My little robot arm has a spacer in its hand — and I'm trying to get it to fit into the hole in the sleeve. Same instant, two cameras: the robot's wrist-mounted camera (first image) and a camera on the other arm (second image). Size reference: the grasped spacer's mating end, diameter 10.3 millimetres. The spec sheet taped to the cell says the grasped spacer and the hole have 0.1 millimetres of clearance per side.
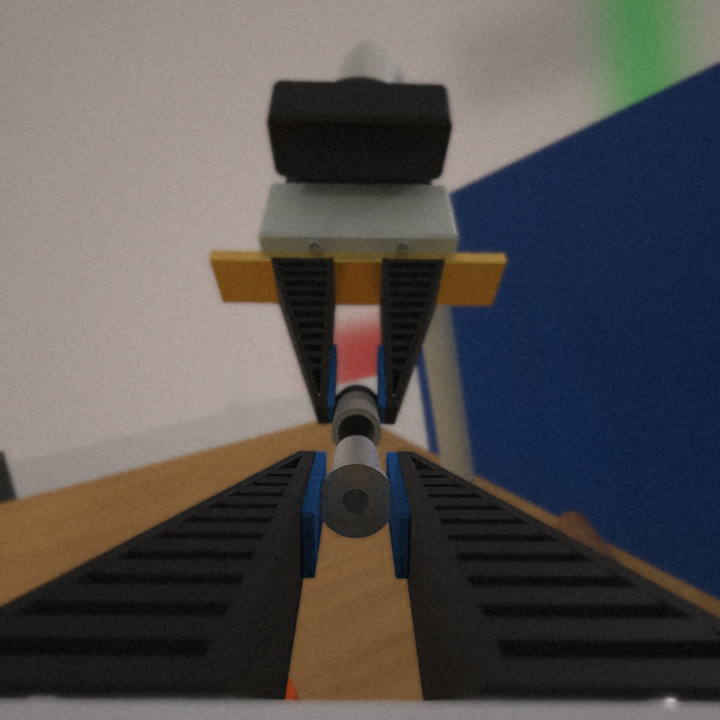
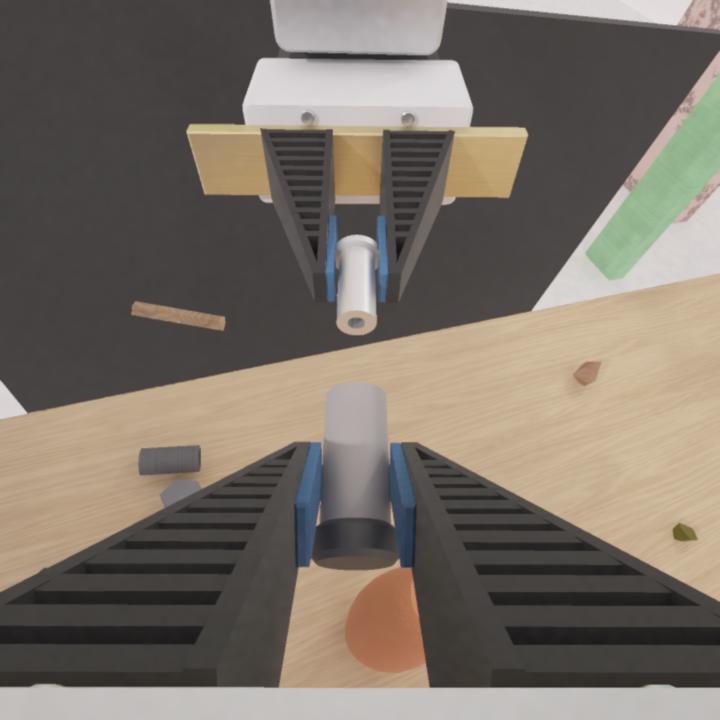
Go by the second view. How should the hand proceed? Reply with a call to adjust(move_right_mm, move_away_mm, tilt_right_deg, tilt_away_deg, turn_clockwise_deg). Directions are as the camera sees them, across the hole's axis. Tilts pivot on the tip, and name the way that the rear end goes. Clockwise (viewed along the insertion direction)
adjust(0.0, 0.0, 0, 0, 0)
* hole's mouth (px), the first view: (356,432)
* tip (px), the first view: (356,456)
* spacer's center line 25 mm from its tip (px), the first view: (355,500)
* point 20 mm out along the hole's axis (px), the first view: (356,454)
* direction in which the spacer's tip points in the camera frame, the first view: [-0.01, -0.10, 0.99]
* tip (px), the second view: (356,323)
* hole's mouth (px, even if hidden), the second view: (356,397)
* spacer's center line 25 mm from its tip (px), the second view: (357,255)
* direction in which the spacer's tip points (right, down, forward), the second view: [0.00, 0.83, -0.56]
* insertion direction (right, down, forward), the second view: [0.00, 0.83, -0.55]
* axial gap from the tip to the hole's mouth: 22 mm
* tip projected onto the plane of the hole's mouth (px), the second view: (356,397)
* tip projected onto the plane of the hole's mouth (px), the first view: (356,432)
